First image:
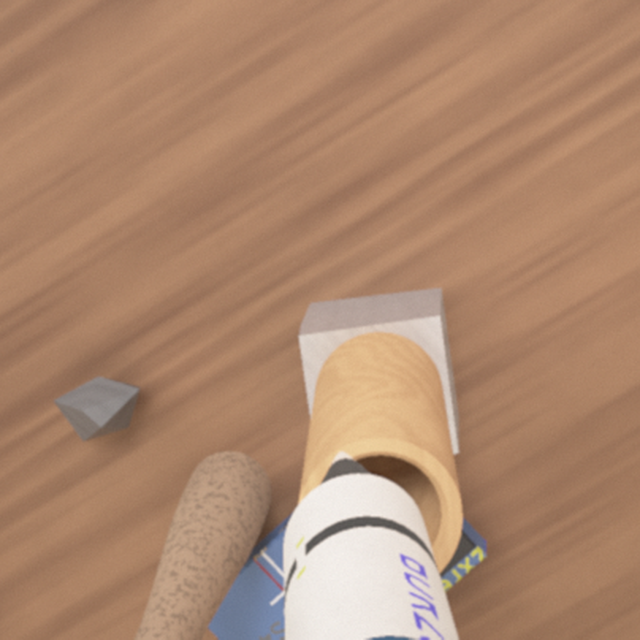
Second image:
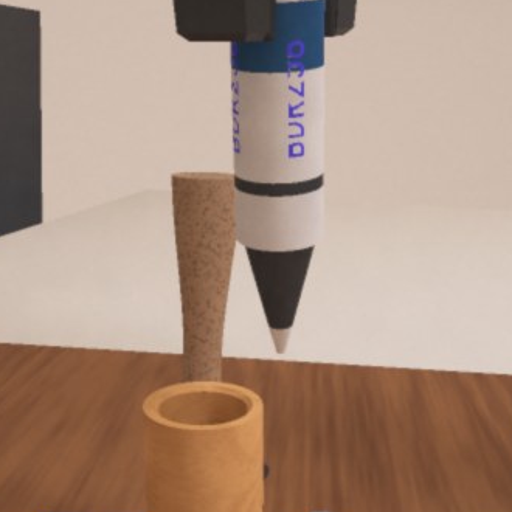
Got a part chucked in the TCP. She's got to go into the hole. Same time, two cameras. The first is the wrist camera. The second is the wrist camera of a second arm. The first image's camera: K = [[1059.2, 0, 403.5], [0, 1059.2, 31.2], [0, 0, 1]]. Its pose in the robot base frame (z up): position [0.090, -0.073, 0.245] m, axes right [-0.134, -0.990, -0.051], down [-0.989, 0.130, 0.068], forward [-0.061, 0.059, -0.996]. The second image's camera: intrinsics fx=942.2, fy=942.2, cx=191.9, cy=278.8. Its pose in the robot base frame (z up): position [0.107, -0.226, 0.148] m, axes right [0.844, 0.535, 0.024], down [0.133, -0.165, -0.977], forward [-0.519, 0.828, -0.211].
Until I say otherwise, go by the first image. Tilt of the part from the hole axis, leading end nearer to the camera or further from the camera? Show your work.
If it were straight, the part would be seen about 25° from end-on
It's seen about 23° from end-on
Its rear end leans 25 - 23 = 2° nearer to the camera, so its leading end points further from the camera
Answer: further
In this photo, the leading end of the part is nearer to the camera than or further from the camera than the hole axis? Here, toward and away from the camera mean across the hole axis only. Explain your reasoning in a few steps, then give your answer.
The first image: leading end at [342, 457], hole at [379, 518]
The second image: leading end at [280, 352], hole at [202, 404]
Let g be the gap along the axis, d the offset away from the first image's camera, and s the offset to the right in the first image
s ≈ -6.3 mm
In the first image it looks -8.6 mm out along the axis: 0.47 g + 0.88 d + 0.03 s = -8.6
In the second image it looks 11.2 mm out along the axis: 0.92 g + 0.26 d - 0.3 s = 11.2
Solving: g = 15.1 mm, d = -17.6 mm
Answer: nearer
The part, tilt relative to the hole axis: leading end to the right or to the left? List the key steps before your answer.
Leading end at [342, 457]
30 mm back along its center line: [357, 556]
If it were straight, that would be at [334, 567]
The difference has a component of 22.7 px to the right
At about 8.01 px/mm, that's 22.7 / 8.01 = 2.8 mm
Its rear end leans asin(2.8 / 30) = 5° that way, so its leading end points to the left
Answer: left
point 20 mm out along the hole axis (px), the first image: [380, 587]
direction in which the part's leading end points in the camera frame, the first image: [-0.12, -0.01, 0.99]
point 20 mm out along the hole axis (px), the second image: [201, 322]
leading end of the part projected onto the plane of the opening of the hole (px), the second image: [280, 415]
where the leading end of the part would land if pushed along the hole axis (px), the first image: [344, 415]
